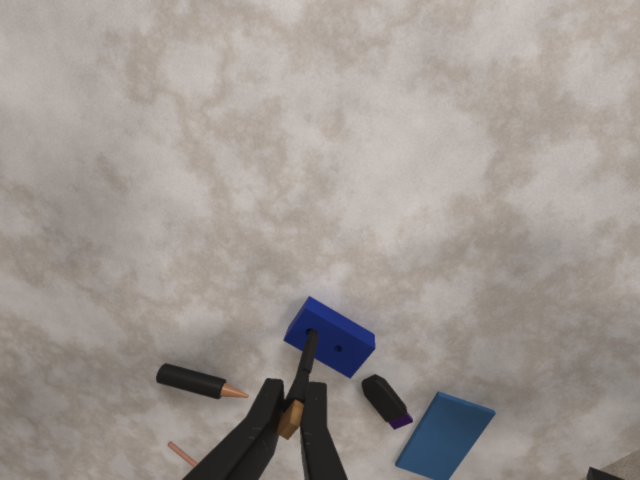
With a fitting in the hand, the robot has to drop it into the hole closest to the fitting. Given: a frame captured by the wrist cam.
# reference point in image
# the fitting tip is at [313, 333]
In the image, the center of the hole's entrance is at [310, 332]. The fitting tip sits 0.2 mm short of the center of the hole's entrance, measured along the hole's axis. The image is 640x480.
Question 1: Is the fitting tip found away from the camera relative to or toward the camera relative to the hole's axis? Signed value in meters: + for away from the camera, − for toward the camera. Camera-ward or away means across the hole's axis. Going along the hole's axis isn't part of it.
-0.001
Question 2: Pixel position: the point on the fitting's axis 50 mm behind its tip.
[295, 403]
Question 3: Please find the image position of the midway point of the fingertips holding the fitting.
[296, 398]
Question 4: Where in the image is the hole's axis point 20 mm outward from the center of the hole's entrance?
[304, 356]
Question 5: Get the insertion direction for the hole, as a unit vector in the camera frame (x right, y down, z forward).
[0.12, -0.33, 0.93]
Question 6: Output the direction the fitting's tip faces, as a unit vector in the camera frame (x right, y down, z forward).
[0.12, -0.32, 0.94]
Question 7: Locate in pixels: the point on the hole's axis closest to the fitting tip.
[310, 332]
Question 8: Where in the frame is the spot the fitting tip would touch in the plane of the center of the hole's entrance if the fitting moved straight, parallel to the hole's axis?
[313, 332]
